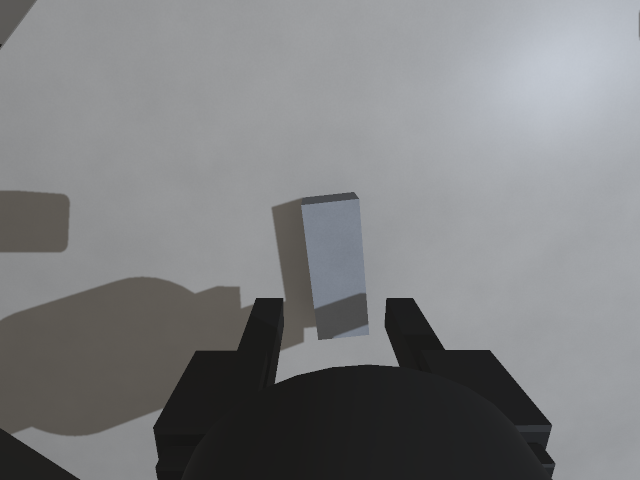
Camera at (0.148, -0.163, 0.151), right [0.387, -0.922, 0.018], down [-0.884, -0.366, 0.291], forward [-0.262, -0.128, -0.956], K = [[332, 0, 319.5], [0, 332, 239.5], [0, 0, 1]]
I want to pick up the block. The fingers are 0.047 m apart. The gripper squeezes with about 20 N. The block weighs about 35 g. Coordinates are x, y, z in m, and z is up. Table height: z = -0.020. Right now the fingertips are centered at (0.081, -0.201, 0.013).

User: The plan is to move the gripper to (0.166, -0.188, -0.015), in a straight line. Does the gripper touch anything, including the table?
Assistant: Yes.

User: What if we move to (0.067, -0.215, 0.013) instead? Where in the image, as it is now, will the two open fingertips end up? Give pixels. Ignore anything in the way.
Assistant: (299, 345) and (397, 345)

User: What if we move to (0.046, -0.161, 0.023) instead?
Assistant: (170, 355) and (275, 355)
